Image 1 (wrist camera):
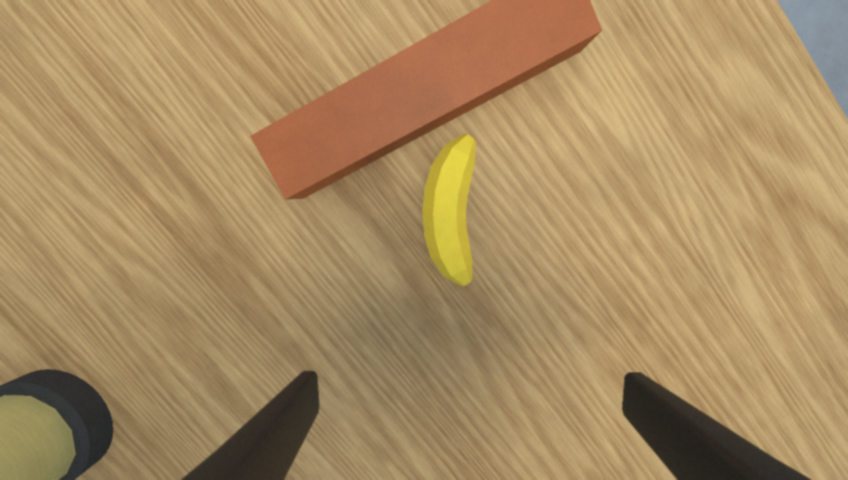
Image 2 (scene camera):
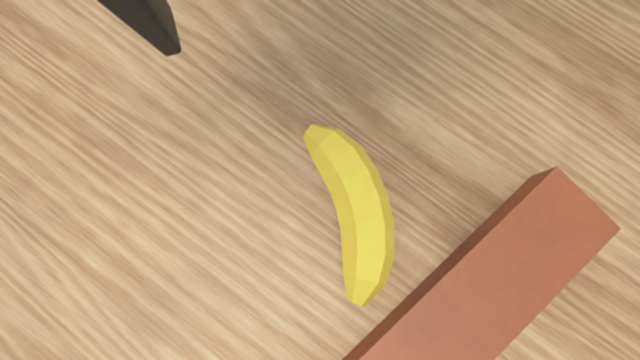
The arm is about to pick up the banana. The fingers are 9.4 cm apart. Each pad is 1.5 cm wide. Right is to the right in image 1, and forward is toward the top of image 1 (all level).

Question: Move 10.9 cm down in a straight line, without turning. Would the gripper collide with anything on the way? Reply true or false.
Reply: false
